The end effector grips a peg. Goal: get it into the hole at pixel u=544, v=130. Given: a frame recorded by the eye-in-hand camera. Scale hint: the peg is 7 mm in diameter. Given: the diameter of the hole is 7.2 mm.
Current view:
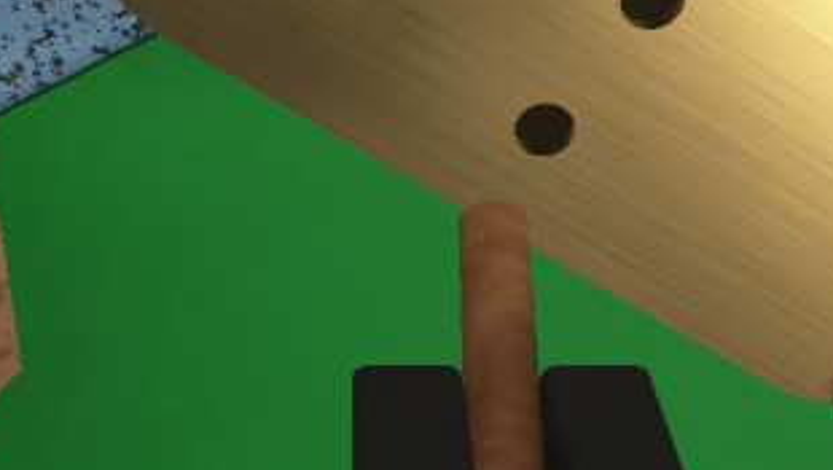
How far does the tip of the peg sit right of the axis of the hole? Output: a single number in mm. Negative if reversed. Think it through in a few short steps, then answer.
Tip at (493,217), hole at (544,130)
Gap along the axis ≈ 25.5 mm
Pushed straight in, it lands at (480,99)
Its miss has a component of 58.7 px left
Scale that way ≈ 8.56 px/mm
Offset = 58.7 / 8.56 = 6.9 mm
So: -6.9
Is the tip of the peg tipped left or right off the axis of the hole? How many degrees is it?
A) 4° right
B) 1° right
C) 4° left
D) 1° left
A
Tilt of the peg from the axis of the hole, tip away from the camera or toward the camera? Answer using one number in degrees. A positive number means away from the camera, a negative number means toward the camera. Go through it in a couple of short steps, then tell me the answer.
Tip at (493,217)
20 mm back along its center line: (501,392)
If it were straight, that would be at (506,340)
The difference has a component of 59.7 px away from the camera
At about 8.68 px/mm, that's 59.7 / 8.68 = 6.9 mm
Its back end leans asin(6.9 / 20) = 20° that way, so its tip points toward the camera
So: -20
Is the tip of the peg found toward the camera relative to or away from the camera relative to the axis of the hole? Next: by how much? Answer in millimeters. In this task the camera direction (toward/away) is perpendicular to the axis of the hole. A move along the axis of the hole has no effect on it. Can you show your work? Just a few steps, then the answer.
Tip at (493,217), hole at (544,130)
Gap along the axis ≈ 25.5 mm
Pushed straight in, it lands at (480,99)
Its miss has a component of 39.8 px toward the camera
Scale that way ≈ 7.42 px/mm
Offset = 39.8 / 7.42 = 5.4 mm
So: Toward, 5.4 mm
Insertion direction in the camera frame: [0.04, -0.52, 0.85]
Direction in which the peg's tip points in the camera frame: [0.04, -0.78, 0.62]
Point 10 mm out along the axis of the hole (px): (552,173)
